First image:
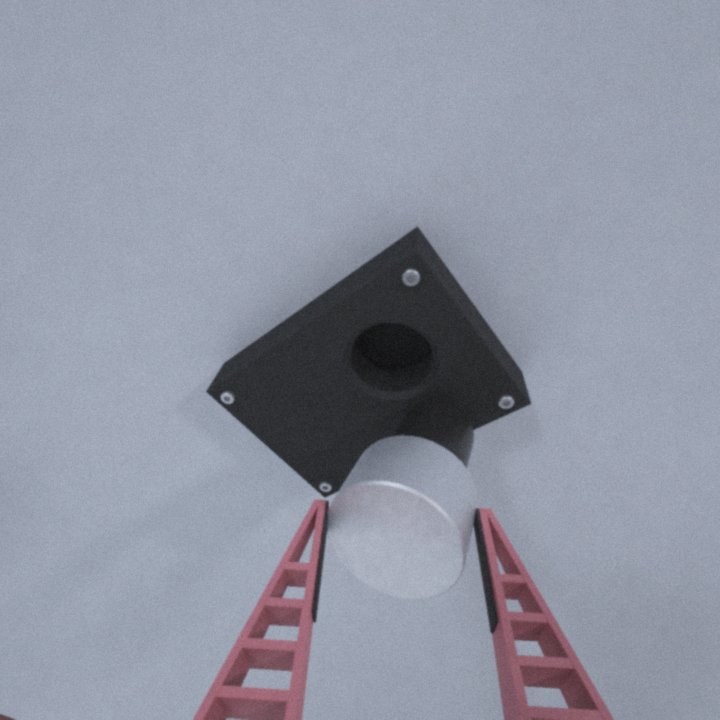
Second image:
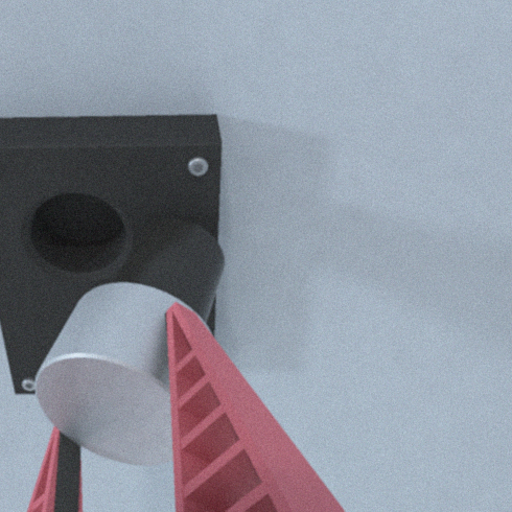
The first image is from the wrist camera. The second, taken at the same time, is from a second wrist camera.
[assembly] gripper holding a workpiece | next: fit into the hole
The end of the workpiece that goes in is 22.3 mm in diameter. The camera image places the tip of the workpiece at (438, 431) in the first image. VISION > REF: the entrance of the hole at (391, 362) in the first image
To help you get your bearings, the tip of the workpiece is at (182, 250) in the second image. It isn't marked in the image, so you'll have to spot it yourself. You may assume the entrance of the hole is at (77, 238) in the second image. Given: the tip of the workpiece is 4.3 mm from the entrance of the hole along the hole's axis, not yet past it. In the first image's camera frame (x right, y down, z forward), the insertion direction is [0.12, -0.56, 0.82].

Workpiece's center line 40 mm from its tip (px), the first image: (403, 515)
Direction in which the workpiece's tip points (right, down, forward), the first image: [0.35, -0.36, 0.86]
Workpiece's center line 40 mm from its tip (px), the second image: (128, 375)
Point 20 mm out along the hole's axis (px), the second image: (66, 288)
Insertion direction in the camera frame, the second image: [0.00, -0.54, 0.84]
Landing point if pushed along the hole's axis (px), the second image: (181, 240)
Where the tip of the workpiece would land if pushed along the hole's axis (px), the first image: (437, 421)
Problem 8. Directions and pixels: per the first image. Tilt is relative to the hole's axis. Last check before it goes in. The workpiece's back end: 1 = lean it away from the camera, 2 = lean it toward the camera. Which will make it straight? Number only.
1
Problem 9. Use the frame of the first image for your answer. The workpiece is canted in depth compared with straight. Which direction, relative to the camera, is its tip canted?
Away from the camera
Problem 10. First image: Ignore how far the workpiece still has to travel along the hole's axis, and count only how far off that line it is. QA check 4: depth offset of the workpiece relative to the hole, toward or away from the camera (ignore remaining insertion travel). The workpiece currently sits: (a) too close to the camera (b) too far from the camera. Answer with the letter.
b
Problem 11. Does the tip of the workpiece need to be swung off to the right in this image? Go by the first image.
No.
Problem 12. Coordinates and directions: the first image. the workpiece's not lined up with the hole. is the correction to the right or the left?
to the left
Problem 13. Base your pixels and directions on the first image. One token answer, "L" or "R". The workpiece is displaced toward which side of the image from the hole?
R
